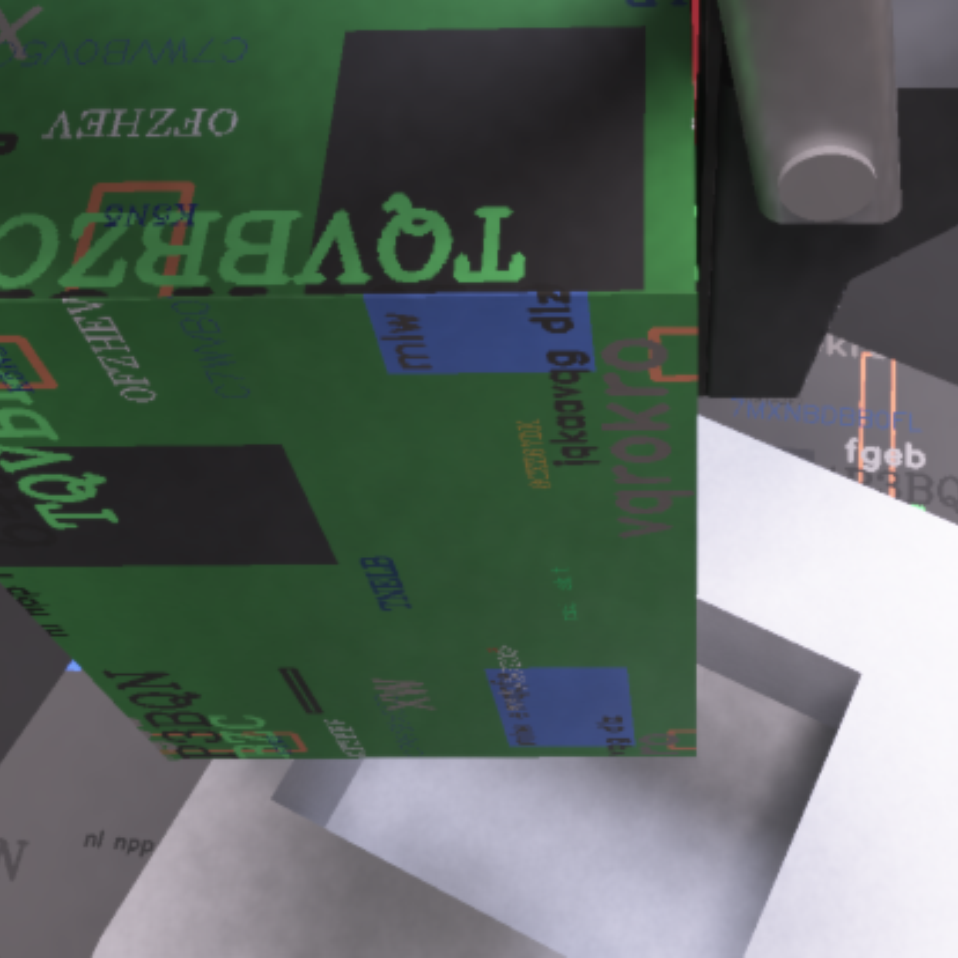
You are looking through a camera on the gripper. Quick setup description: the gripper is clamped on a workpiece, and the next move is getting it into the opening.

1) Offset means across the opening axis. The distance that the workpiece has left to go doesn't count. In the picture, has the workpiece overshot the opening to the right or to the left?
It has overshot to the left.
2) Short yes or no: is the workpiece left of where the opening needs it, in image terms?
Yes
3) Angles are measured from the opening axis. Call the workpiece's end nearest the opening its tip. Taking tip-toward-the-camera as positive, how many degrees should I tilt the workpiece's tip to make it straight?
-3 degrees
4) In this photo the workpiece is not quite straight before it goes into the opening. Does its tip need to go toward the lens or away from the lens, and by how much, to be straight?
Away from the lens, 3°
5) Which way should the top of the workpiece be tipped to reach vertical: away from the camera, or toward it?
toward
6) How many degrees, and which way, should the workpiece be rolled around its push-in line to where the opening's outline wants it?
26° clockwise.
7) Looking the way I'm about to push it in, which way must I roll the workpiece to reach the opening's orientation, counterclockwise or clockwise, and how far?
Clockwise, 26°.
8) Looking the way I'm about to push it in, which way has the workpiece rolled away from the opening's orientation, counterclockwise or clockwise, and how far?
Counterclockwise, 26°.
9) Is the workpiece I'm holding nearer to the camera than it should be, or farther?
It's farther than it should be.
